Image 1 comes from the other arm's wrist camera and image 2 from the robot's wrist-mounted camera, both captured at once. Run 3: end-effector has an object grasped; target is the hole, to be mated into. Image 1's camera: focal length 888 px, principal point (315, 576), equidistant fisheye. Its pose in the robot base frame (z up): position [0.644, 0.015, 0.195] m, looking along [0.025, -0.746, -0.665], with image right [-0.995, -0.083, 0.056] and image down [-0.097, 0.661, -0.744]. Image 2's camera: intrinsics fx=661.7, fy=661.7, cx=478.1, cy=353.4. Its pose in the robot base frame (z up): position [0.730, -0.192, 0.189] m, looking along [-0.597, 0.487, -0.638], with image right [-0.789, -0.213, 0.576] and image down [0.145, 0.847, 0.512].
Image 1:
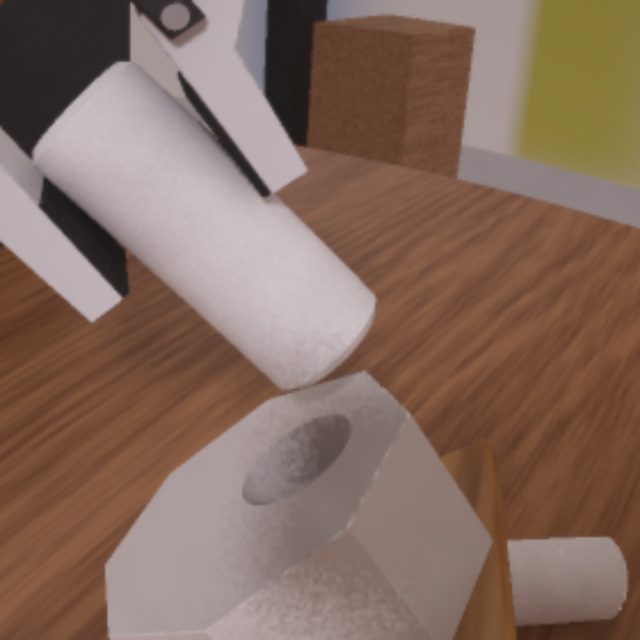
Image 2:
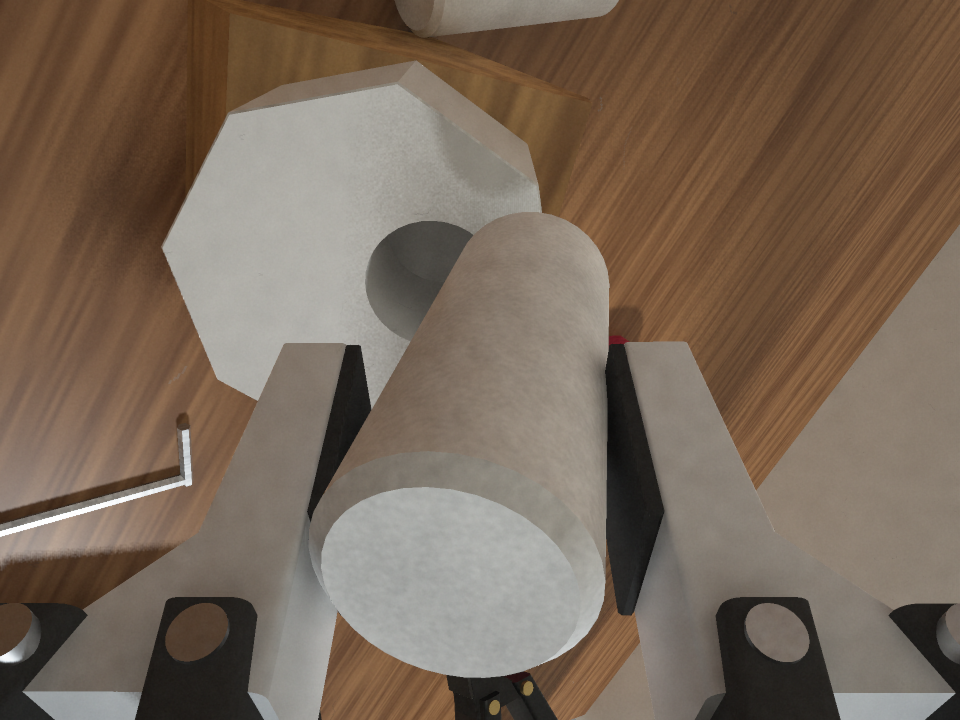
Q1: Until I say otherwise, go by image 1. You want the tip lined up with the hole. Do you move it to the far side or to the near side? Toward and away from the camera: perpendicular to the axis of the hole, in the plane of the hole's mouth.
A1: near side

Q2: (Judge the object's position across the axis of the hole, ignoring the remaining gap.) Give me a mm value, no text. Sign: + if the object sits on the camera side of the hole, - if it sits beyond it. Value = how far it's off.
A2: -4
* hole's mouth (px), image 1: (295, 458)
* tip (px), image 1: (331, 346)
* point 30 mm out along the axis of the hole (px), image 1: (209, 347)
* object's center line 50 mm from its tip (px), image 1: (151, 175)
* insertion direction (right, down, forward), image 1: [0.55, 0.66, 0.51]
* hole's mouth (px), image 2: (432, 286)
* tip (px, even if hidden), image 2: (531, 282)
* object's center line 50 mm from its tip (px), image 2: (485, 452)
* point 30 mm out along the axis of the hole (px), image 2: (420, 360)
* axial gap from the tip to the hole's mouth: 1.4 cm
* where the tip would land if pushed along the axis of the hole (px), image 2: (527, 254)
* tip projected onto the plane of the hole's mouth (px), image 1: (367, 397)

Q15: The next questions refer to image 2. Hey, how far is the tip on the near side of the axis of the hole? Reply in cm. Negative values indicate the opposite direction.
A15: 0.7

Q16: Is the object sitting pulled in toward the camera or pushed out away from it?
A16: Pulled in toward the camera, 7 mm.
